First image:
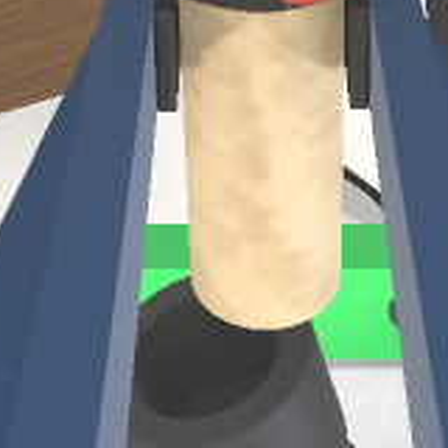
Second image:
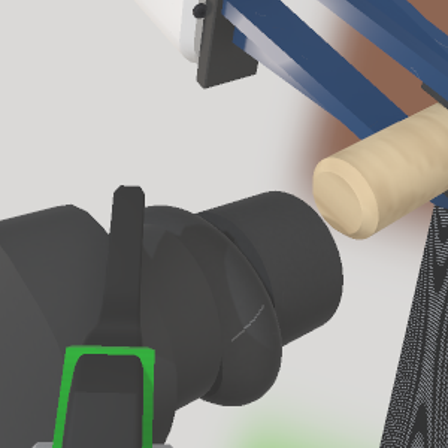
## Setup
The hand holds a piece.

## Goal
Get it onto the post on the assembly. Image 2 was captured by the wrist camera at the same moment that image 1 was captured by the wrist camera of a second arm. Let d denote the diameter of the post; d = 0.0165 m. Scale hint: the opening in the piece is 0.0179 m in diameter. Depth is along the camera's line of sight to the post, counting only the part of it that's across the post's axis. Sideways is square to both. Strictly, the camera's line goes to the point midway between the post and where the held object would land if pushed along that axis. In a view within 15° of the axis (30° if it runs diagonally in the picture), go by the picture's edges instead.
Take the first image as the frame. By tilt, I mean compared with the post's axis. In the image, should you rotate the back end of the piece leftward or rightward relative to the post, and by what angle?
Leftward, 14.1°
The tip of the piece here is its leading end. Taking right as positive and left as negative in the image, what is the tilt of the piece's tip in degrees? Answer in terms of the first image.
-14.1°
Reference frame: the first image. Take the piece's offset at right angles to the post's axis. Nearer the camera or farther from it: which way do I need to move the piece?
Nearer the camera.
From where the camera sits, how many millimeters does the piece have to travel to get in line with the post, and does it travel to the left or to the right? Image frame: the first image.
7.2 mm, to the right
